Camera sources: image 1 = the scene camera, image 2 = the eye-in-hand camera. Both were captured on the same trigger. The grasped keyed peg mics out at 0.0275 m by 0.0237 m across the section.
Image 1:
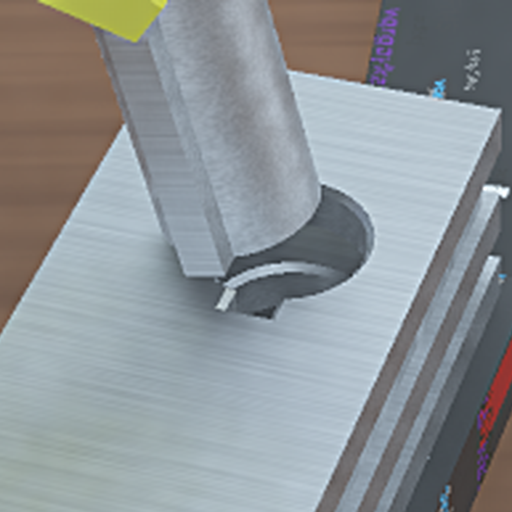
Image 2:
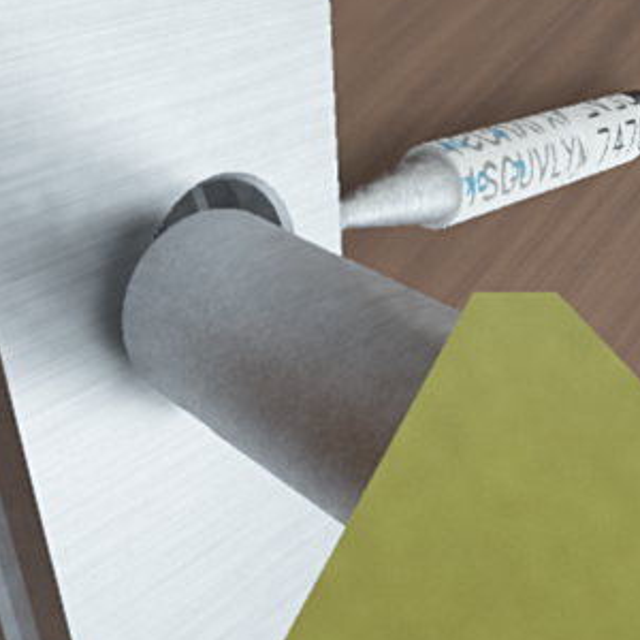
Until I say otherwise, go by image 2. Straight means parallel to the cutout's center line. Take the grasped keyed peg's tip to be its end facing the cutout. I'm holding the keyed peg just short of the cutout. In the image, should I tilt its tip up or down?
Down
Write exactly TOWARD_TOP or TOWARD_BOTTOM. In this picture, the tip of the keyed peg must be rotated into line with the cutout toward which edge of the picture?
TOWARD_BOTTOM
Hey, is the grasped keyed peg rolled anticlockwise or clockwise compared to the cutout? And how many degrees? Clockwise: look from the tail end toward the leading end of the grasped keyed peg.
Anticlockwise, 1°
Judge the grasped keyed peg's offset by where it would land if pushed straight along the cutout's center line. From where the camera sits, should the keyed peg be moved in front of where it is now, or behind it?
behind
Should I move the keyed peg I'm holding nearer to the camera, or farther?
I should move it farther.
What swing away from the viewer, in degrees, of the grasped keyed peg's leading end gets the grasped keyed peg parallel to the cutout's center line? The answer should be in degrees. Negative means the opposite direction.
-10
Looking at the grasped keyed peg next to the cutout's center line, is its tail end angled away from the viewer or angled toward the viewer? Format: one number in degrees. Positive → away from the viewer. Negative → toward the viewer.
-10
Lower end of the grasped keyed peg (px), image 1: (240, 206)
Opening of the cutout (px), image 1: (284, 238)
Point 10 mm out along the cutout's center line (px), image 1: (280, 184)
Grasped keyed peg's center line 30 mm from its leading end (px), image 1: (185, 29)
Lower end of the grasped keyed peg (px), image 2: (215, 308)
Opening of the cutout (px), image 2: (225, 279)
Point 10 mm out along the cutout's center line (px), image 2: (285, 300)
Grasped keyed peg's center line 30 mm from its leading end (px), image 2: (377, 403)
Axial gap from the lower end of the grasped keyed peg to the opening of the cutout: 4.6 mm
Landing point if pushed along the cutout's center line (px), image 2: (187, 298)
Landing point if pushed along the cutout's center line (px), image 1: (242, 231)
